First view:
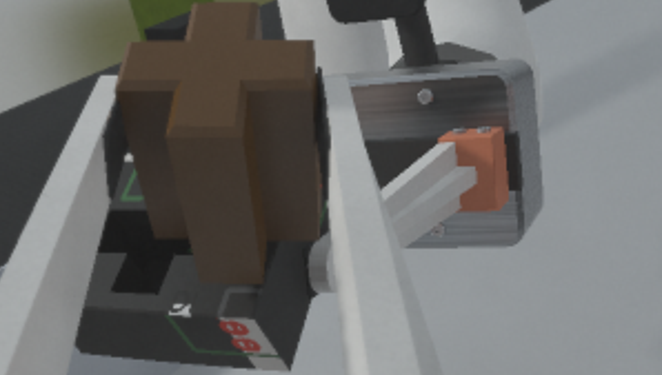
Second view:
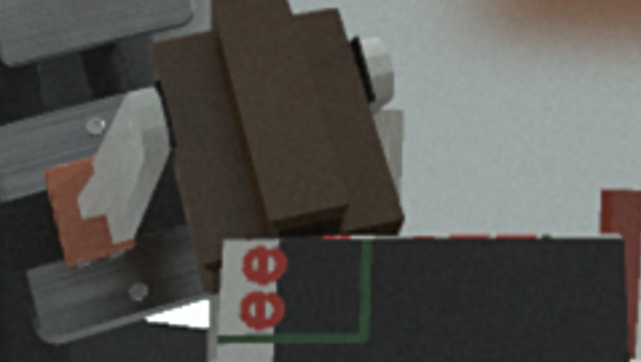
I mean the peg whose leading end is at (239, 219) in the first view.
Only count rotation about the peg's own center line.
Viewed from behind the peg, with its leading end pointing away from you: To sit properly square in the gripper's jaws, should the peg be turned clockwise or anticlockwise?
Anticlockwise
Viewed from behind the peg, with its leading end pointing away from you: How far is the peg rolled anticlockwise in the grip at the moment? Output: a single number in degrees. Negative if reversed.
-4
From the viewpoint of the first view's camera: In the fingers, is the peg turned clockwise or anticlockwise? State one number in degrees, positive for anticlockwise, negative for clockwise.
-4
